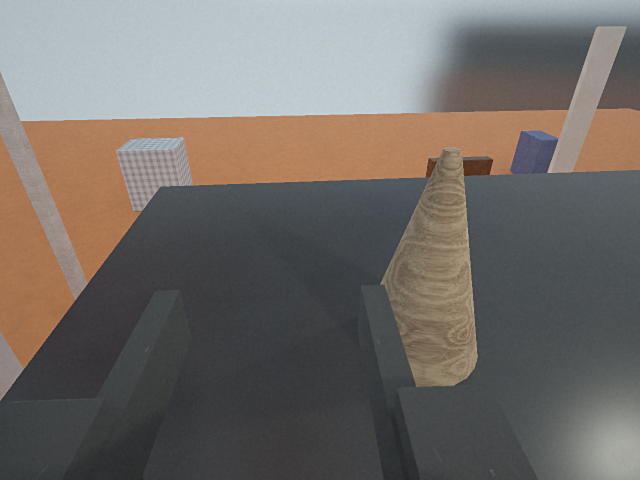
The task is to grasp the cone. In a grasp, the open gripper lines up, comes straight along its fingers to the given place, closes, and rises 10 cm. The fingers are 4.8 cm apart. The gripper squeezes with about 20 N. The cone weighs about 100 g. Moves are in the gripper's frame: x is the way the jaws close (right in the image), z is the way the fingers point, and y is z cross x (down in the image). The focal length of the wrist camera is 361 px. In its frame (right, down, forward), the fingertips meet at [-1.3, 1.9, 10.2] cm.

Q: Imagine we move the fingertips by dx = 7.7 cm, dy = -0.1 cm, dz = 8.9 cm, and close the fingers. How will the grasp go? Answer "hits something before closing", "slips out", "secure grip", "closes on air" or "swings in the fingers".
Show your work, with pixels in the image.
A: Open fingertips: [392, 184] and [487, 182]
Their height above the table: 9.8 cm
Way in: clear.
The fingers overlap it by 2.1 cm from their tips.
Width at the pads: 2.2 cm
Once gripped, the pads press on it about 15° from head-on.
Weight: about 100 g
Center of mass: [424, 297]
The pads can hold that.
Answer: secure grip

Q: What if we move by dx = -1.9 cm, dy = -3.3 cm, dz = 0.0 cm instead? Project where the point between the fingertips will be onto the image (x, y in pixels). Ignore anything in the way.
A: [182, 204]

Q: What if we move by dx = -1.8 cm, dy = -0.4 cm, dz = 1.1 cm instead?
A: [216, 275]

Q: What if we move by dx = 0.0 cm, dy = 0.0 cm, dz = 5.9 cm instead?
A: [283, 213]

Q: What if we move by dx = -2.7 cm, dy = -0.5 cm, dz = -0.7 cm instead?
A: [162, 315]
